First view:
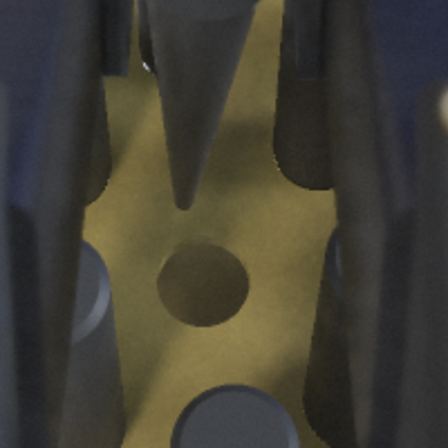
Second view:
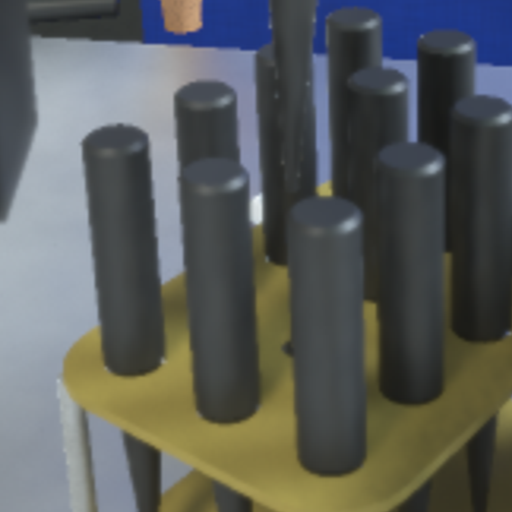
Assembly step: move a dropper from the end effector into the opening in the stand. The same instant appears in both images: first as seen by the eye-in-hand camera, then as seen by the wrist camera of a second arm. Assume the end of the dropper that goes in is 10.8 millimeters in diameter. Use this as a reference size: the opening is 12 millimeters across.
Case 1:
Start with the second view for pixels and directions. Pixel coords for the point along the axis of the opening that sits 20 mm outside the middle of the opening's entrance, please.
(306, 252)

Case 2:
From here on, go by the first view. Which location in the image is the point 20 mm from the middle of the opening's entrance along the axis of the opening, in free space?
(203, 219)

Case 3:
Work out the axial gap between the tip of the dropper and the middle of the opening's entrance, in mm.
35.9

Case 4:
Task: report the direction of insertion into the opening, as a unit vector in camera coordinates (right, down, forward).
[0.00, 0.60, 0.80]

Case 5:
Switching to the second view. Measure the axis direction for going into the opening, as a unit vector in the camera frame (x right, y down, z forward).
[0.04, 0.94, 0.35]

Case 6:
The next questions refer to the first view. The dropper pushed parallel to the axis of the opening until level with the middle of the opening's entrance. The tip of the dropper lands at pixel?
(186, 315)

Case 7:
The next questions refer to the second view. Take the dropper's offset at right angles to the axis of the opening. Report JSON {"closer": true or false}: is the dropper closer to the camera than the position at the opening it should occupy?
{"closer": true}

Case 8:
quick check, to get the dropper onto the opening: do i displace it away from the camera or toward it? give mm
away from the camera, 4.5 mm

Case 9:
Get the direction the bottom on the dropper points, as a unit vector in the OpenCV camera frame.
[-0.01, 0.94, 0.35]

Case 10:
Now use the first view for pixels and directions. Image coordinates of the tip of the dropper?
(183, 200)

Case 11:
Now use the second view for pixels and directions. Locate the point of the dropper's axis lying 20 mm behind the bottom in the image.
(292, 90)

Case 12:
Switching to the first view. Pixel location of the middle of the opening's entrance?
(203, 280)

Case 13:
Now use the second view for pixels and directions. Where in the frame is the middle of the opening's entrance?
(309, 342)

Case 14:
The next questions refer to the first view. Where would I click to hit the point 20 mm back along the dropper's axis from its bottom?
(191, 120)

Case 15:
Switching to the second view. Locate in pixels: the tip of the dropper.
(291, 189)

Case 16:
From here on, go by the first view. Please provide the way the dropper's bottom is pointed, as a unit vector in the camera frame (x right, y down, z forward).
[-0.05, 0.60, 0.80]

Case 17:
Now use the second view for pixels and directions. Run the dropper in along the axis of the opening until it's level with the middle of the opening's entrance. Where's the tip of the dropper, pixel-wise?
(299, 356)

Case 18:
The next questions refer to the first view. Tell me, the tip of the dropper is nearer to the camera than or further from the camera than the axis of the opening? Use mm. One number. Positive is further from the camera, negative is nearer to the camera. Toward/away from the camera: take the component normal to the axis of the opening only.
-4.4

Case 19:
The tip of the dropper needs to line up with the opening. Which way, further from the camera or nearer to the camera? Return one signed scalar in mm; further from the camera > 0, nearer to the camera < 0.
4.4
